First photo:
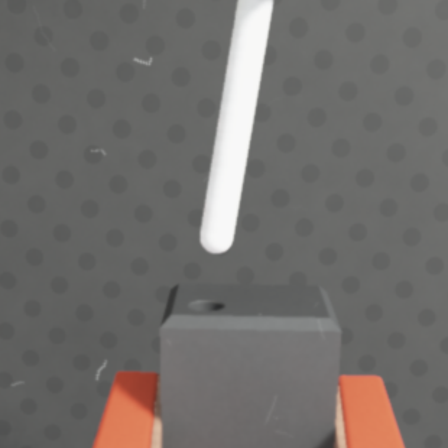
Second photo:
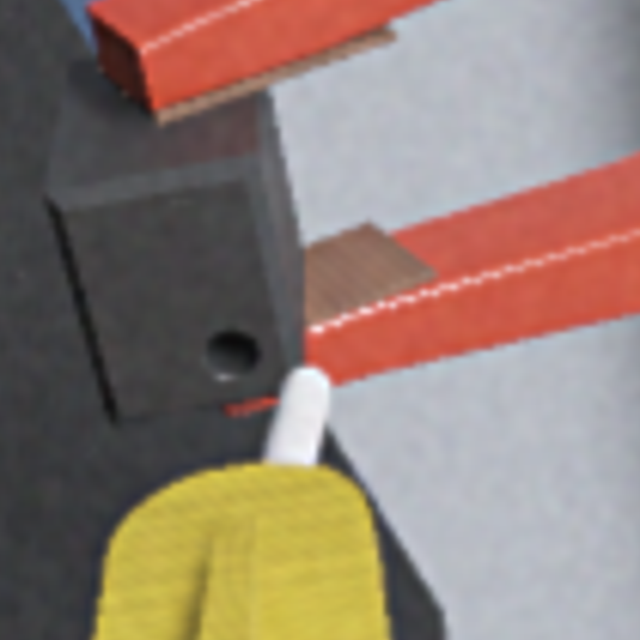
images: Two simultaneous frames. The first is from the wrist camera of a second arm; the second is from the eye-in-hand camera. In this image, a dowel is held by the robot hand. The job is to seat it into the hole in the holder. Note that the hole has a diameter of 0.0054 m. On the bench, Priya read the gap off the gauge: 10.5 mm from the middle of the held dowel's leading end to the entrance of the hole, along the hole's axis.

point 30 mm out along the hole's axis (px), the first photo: (208, 109)
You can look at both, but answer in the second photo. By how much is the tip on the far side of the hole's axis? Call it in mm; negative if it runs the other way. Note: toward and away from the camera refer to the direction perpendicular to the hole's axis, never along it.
-2.7
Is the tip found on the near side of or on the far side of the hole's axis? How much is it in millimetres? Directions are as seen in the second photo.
near side, 2.7 mm
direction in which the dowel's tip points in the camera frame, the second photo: [0.13, -0.47, 0.87]
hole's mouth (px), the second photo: (232, 354)
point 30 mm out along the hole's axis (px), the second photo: (228, 519)
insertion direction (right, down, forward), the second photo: [0.00, -0.58, 0.81]
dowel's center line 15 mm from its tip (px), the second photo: (291, 446)
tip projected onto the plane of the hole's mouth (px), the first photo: (213, 321)
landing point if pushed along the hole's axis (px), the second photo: (306, 330)
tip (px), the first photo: (213, 252)
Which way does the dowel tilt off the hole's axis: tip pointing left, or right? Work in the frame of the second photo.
right
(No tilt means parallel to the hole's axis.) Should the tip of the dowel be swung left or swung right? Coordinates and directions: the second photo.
It should be swung left.
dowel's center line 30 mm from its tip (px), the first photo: (249, 36)
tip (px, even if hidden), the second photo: (308, 382)
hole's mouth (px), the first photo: (206, 305)
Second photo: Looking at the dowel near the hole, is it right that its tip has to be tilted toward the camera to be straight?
Yes
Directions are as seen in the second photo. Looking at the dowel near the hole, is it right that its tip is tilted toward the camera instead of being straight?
No
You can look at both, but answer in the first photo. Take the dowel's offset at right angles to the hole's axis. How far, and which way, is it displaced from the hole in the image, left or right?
1.0 mm right
